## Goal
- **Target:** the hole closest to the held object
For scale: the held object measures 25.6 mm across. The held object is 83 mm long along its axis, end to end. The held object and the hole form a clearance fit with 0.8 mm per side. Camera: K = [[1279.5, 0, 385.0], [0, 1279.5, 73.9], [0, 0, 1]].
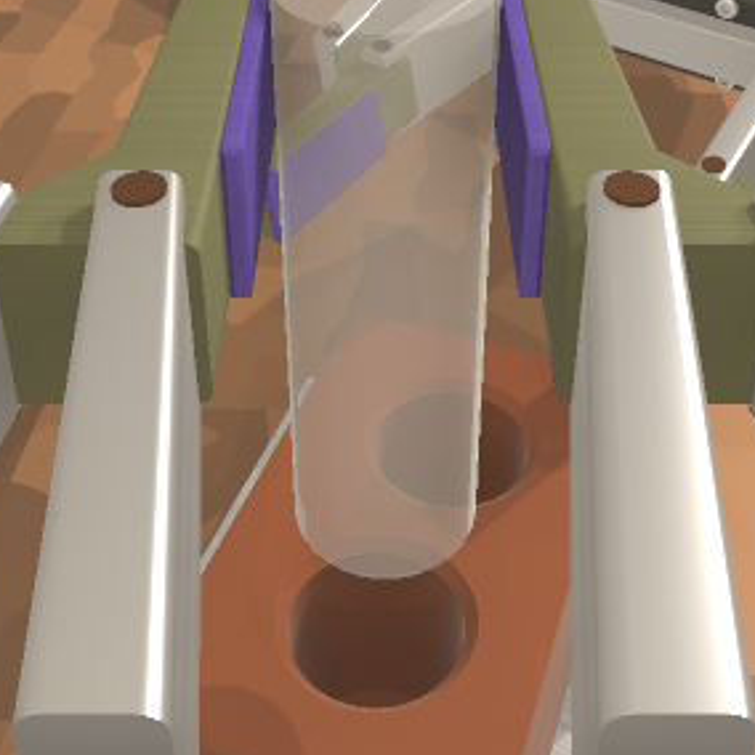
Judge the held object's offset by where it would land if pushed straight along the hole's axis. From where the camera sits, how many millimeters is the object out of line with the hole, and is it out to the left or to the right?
1 mm, to the right
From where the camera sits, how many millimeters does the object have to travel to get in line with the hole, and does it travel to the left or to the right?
1 mm, to the left
